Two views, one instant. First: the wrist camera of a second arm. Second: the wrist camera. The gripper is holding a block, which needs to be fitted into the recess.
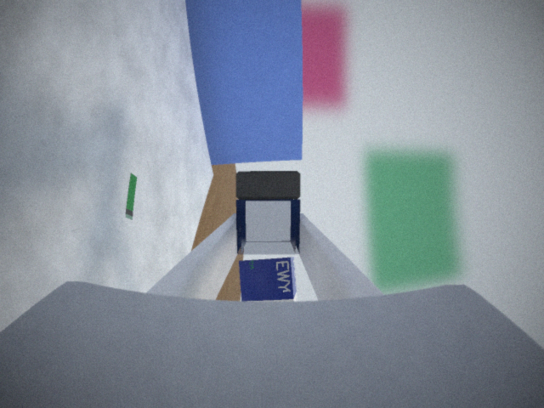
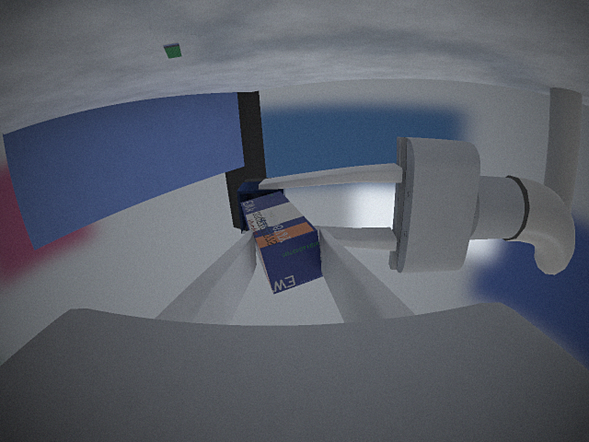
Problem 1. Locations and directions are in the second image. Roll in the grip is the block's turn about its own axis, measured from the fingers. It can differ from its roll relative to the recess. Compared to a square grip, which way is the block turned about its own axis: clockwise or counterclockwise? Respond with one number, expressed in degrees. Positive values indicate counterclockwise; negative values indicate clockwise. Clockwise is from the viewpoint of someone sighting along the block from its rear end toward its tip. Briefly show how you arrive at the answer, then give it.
Across its tip, its midline runs from (245, 221) to (284, 209)
Square in the fingers, that would run from (245, 218) to (284, 212)
So it's rolled about 10° counterclockwise
So: 10

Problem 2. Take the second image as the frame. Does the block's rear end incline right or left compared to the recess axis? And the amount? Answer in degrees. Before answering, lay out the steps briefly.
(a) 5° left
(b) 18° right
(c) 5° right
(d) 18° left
Tip at (265, 215)
50 mm back along its center line: (282, 243)
If it were straight, that would be at (258, 241)
The difference has a component of 23.5 px right
At about 1.55 px/mm, that's 23.5 / 1.55 = 15.2 mm
Its rear end leans asin(15.2 / 50) = 18° that way, so its tip points left
So: b

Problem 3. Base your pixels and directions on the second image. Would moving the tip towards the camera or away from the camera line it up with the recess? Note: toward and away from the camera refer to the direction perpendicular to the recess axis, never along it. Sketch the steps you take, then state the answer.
The second image: tip at (265, 215), recess at (261, 212)
The first image: tip at (268, 259), recess at (268, 247)
Let g be the gap along the axis, d the offset away from the second image's camera, and s the offset to the right in the second image
s ≈ 3.6 mm
In the second image it looks 1.4 mm out along the axis: 0.34 g + 0.94 d - 0.02 s = 1.4
In the first image it looks 8.2 mm out along the axis: 0.97 g - 0.08 d + 0.23 s = 8.2
Solving: g = 7.5 mm, d = -1.1 mm
So: Away

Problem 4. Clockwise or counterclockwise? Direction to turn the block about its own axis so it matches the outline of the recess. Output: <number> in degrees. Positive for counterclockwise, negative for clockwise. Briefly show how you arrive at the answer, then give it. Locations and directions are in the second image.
Across its tip, its midline runs from (245, 221) to (284, 209)
Matched to the recess, that would run from (245, 218) to (284, 212)
So it's rolled about 9° counterclockwise
So: -9

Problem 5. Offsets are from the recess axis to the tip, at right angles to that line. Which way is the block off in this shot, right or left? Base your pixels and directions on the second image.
It's off to the right.

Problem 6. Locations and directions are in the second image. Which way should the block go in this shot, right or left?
It should go left.
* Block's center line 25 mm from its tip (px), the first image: (271, 294)
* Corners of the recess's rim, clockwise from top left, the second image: (239, 193), (280, 192), (282, 230), (243, 231)
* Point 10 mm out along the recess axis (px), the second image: (260, 216)
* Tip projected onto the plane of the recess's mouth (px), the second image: (265, 212)
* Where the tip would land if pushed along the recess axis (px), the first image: (268, 248)

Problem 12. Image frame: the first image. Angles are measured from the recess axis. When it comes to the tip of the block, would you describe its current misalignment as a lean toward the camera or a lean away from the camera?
Away

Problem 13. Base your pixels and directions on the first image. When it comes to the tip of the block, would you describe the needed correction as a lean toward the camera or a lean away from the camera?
Toward
